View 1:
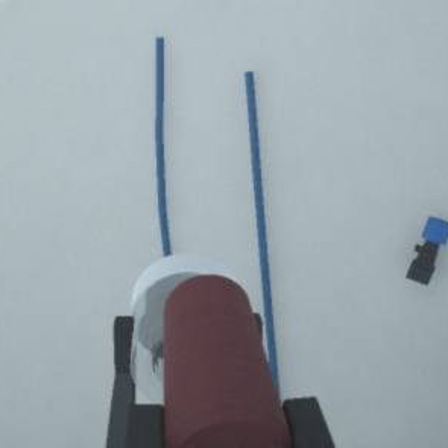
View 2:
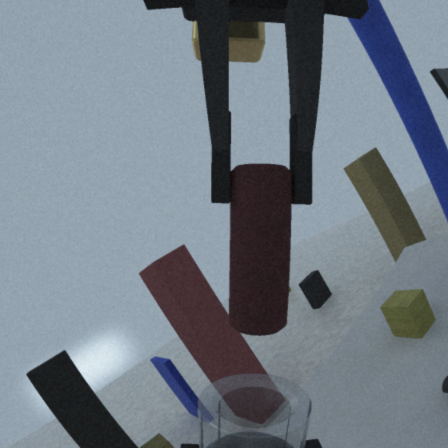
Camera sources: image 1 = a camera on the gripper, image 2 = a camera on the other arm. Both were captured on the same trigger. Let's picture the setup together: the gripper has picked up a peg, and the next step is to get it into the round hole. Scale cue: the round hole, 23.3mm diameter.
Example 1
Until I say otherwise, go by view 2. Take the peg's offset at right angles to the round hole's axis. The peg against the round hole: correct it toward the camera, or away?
toward the camera
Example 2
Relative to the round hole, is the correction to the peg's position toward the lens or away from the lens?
Toward the lens
